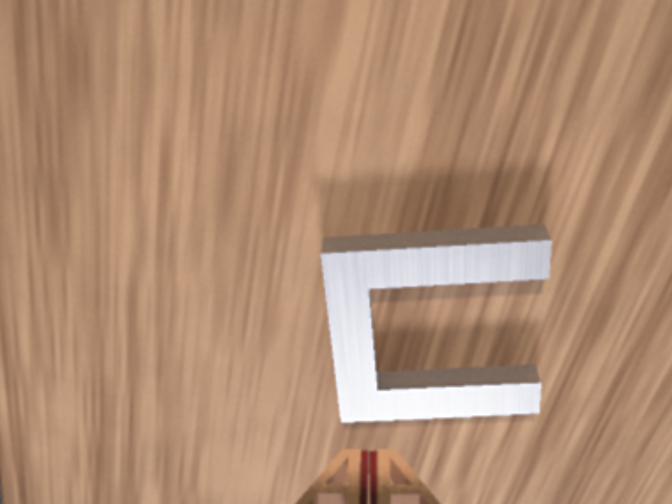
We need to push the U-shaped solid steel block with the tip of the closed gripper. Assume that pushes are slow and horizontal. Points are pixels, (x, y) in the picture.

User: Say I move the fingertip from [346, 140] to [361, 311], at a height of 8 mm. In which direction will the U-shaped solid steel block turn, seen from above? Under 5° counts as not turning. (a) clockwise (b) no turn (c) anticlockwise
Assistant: c

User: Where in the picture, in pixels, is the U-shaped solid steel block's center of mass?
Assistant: [416, 330]

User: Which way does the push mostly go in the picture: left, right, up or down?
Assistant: down
